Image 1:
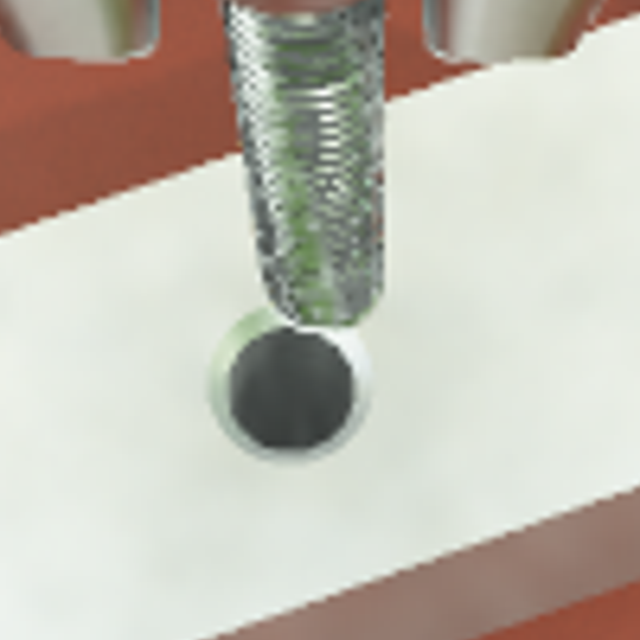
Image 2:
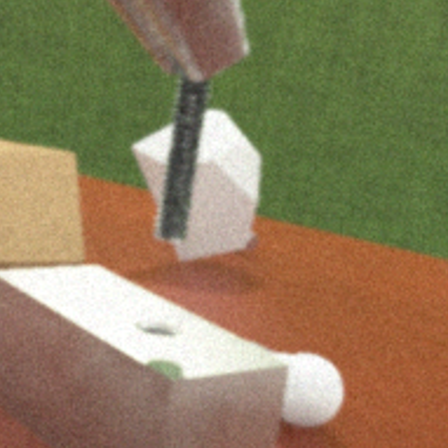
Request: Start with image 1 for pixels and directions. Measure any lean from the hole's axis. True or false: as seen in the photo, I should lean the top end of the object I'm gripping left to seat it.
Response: False
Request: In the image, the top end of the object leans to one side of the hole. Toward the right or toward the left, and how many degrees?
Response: Toward the left, 2°
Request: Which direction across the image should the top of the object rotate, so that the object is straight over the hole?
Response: Right
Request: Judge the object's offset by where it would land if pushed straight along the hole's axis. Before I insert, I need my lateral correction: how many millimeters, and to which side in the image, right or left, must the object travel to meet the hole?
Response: 2.3 mm, left
